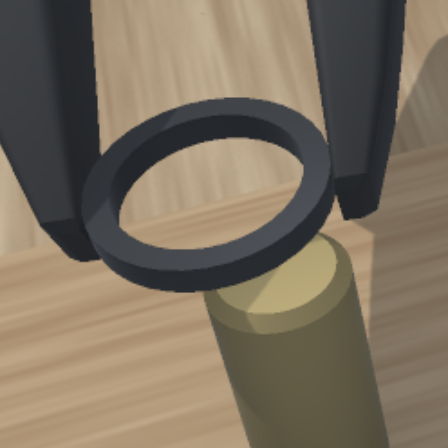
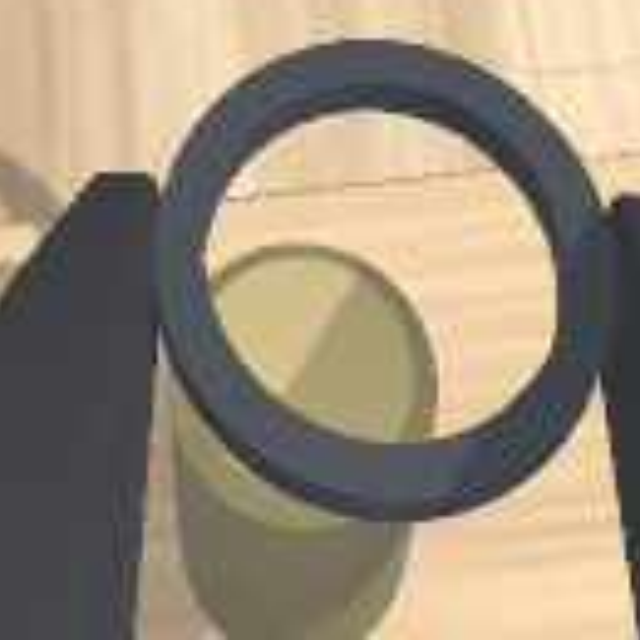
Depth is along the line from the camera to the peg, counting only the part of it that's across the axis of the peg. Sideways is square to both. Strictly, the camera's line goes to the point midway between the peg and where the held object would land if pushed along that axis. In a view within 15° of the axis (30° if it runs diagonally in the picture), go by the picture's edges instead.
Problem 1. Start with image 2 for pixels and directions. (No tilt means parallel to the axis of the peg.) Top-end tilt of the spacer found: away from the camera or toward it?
The top end is tilted 2° away from the camera.
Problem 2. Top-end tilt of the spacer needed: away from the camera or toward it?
The top end needs tilting 2° toward the camera.
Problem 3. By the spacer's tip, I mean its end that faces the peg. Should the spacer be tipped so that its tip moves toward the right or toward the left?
Its tip should move toward the right.
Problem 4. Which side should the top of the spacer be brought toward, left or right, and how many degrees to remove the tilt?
Left, 2°
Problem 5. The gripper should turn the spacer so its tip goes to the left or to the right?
So the tip goes to the right.
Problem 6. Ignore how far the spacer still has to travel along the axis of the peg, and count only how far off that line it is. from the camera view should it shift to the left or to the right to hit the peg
to the left
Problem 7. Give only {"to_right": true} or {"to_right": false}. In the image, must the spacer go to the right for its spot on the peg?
{"to_right": false}
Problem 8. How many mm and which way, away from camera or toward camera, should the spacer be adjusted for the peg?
2 mm toward the camera.
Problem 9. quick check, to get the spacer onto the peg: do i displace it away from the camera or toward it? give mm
toward the camera, 2 mm
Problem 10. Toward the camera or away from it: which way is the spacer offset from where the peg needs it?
Away
